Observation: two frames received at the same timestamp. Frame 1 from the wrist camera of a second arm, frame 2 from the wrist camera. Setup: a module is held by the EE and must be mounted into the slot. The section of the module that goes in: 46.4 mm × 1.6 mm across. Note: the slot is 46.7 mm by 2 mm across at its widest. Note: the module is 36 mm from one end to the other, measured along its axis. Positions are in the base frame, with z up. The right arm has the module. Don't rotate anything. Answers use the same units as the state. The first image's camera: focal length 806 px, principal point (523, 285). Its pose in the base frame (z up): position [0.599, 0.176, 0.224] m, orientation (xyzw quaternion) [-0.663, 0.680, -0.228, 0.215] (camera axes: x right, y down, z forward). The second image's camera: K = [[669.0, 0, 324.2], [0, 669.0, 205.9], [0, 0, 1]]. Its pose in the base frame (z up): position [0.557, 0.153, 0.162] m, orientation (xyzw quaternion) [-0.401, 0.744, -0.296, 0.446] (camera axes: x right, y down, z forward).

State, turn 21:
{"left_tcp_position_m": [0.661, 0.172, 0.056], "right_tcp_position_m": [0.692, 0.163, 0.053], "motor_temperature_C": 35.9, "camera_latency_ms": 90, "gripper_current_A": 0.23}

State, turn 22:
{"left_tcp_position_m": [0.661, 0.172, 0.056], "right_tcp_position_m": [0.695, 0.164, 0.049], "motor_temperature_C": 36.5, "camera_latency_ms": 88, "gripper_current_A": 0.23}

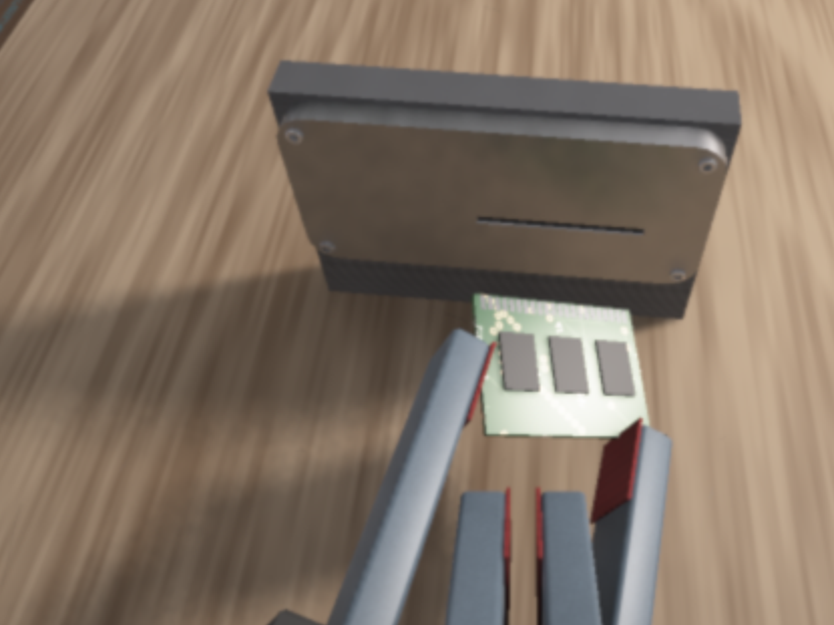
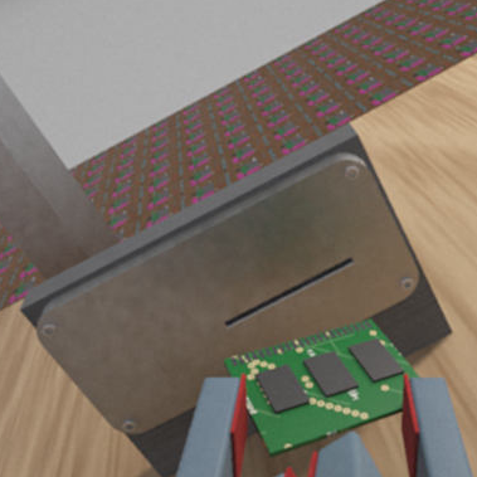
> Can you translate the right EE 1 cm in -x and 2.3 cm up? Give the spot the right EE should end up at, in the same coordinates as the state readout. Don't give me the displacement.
[0.685, 0.164, 0.072]

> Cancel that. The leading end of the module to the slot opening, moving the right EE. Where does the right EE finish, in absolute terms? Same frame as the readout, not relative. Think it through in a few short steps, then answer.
Now at [0.695, 0.164, 0.049]
Move by [0.027, -0.003, 0.000]
x: 0.695 + 0.027 = 0.722
y: 0.164 - 0.003 = 0.161
z: 0.049 + 0.000 = 0.049
So: [0.722, 0.161, 0.049]
